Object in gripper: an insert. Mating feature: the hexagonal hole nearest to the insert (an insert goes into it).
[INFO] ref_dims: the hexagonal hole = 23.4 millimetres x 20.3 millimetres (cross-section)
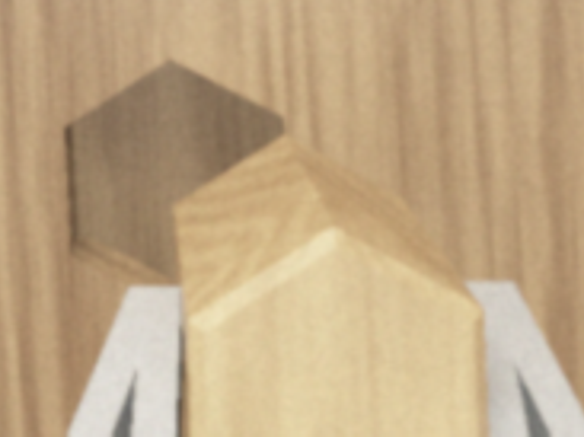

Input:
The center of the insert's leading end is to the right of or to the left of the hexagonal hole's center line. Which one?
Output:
right
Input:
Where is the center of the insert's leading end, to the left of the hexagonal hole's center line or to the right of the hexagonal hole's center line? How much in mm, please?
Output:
right, 10.3 mm
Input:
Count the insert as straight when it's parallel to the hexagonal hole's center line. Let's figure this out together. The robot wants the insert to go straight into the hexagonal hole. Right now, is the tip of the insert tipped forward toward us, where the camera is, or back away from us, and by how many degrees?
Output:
Back away from us, 6 degrees.
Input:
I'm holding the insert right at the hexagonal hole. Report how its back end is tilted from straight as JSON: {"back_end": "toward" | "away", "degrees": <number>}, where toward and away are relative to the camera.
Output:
{"back_end": "toward", "degrees": 6}
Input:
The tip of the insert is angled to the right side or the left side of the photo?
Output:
It is angled to the left side.
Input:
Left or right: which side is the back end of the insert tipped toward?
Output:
Right
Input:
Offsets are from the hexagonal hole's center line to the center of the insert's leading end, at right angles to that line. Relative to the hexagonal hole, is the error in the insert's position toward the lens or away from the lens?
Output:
Away from the lens
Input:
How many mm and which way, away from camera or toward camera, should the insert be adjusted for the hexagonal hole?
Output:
4.4 mm toward the camera.
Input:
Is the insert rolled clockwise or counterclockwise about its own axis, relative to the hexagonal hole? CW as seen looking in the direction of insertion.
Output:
clockwise
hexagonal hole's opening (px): (177, 186)
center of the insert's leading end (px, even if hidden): (288, 266)
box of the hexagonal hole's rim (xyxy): [64, 65, 290, 306]
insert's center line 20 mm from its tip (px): (311, 329)
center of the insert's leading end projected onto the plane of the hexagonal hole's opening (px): (287, 240)
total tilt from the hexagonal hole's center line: 7 degrees
